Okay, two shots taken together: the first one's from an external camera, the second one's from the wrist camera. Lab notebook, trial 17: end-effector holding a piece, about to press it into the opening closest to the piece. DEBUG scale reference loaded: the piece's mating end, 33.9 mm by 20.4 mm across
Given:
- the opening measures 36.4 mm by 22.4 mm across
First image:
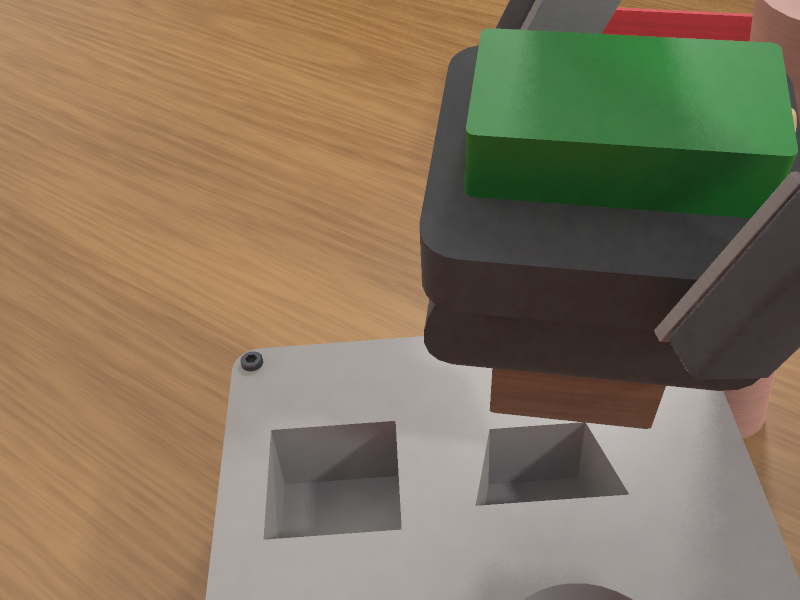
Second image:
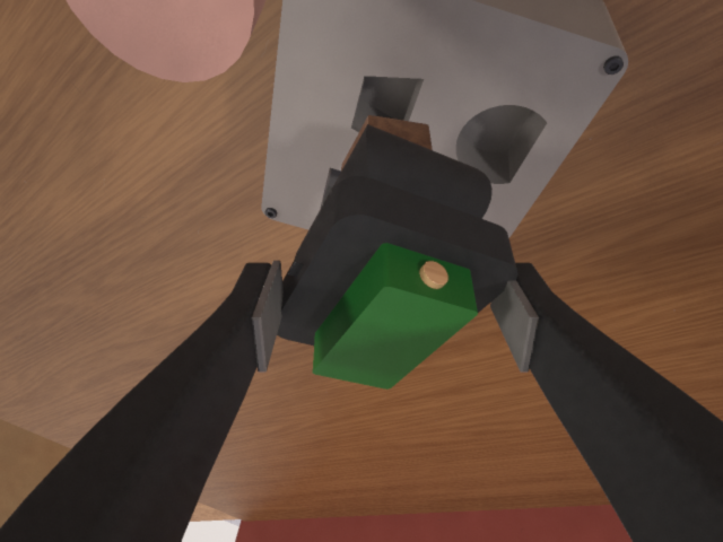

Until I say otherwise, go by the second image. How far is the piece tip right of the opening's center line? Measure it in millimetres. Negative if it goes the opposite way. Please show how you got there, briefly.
Tip at (379, 148), opening at (383, 111)
Gap along the axis ≈ 30.7 mm
Pushed straight in, it lands at (389, 104)
Its miss has a component of 4.4 px right
Scale that way ≈ 2.46 px/mm
Offset = 4.4 / 2.46 = 1.8 mm
=> 1.8

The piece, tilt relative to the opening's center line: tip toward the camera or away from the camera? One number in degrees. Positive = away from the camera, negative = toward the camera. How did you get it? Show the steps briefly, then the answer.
If it were straight, the piece would be seen about 36° from end-on
It's seen about 37° from end-on
Its rear end leans 37 - 36 = 1° away from the camera, so its tip points toward the camera
=> -1

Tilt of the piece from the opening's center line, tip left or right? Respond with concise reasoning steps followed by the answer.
Tip at (379, 148)
50 mm back along its center line: (383, 252)
If it were straight, that would be at (358, 247)
The difference has a component of 26.2 px right
At about 3.35 px/mm, that's 26.2 / 3.35 = 7.8 mm
Its rear end leans asin(7.8 / 50) = 9° that way, so its tip points left
=> Left

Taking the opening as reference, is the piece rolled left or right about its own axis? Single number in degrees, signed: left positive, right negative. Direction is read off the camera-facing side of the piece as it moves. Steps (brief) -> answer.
Across its tip, its midline runs from (355, 139) to (403, 157)
Matched to the opening, that would run from (353, 143) to (405, 153)
So it's rolled about 12° right
=> -12

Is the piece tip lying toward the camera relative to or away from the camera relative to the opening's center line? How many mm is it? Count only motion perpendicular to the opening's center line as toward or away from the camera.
Toward, 3.7 mm

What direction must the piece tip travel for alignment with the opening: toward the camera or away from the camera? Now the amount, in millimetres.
Away, 3.7 mm
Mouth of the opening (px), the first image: (544, 461)
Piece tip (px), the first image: (570, 382)
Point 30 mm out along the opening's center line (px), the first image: (551, 380)
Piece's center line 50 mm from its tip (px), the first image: (600, 231)
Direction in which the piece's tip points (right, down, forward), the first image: [0.05, 0.60, 0.80]
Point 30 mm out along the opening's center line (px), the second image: (373, 154)
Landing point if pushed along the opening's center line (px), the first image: (561, 465)
